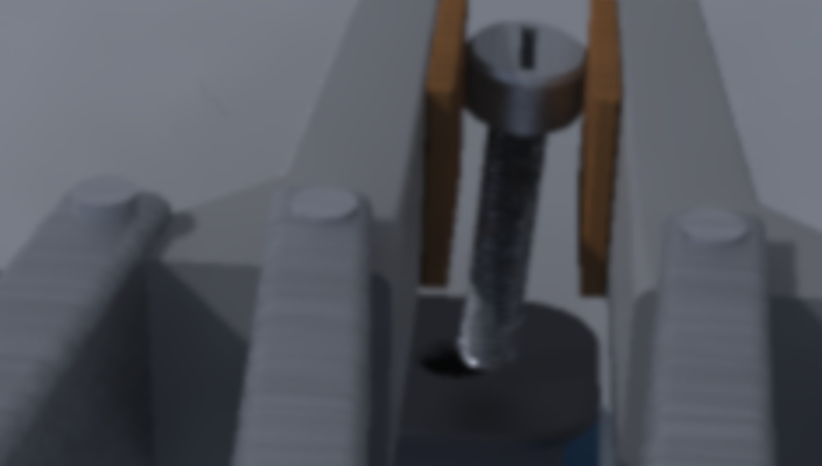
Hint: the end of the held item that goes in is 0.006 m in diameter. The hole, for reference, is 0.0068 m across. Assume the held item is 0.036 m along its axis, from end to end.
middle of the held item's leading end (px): (488, 352)
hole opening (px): (454, 358)
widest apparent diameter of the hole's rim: 65 px
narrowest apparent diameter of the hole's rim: 32 px
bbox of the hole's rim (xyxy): [422, 342, 487, 374]
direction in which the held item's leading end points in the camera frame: [-0.08, 0.83, 0.55]
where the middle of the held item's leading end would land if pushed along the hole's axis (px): (486, 380)

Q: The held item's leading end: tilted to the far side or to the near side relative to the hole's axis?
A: far side

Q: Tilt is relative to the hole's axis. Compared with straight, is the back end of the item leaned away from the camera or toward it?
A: Toward the camera

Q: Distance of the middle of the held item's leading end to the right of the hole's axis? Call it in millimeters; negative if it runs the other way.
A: 3.4

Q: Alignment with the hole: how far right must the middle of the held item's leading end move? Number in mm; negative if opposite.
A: -3.4

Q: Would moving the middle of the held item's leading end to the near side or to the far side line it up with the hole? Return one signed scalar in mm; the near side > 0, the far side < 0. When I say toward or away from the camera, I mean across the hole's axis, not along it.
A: -4.3

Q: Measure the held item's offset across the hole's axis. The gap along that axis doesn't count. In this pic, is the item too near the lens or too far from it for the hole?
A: Too near

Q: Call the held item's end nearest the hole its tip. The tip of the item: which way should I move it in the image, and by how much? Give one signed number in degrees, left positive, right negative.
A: -4°

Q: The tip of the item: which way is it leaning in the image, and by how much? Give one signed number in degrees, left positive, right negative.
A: 4°
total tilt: 11°
